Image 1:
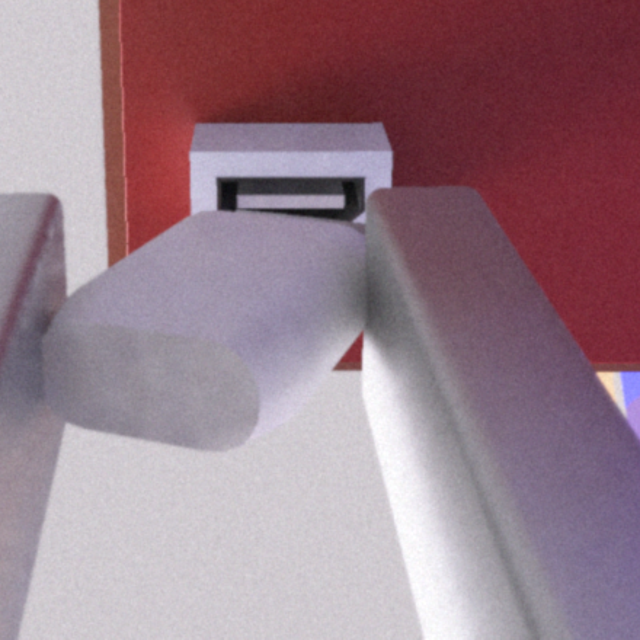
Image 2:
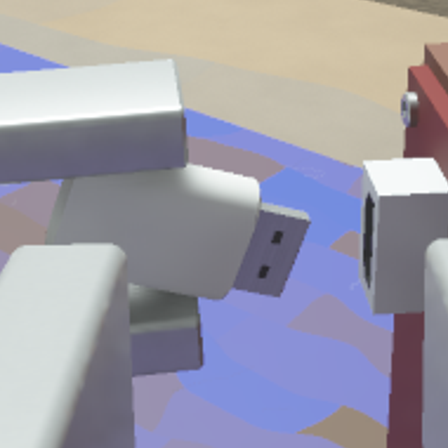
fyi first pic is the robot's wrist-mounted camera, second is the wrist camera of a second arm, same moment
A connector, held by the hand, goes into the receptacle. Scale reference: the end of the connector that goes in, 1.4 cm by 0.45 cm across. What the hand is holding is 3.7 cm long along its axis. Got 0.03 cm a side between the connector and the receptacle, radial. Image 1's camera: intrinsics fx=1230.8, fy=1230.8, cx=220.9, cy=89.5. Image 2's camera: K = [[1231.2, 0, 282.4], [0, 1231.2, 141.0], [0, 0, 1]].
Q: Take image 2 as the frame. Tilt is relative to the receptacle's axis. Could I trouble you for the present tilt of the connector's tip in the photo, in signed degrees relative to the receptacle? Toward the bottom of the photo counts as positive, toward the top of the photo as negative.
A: +15°

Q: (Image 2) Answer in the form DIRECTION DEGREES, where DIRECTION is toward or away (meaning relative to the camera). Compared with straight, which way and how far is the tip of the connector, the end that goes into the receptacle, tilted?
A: away 14

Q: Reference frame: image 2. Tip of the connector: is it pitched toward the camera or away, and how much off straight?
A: Away, 14°

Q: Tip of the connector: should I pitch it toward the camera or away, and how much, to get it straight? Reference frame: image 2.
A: Toward, 14°

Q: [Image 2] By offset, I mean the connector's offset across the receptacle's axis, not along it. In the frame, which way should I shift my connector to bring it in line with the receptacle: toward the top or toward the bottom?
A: top

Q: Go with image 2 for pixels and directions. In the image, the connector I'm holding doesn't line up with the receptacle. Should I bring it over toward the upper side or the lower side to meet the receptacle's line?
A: upper

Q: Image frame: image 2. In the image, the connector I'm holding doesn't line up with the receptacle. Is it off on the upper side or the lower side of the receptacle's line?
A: lower
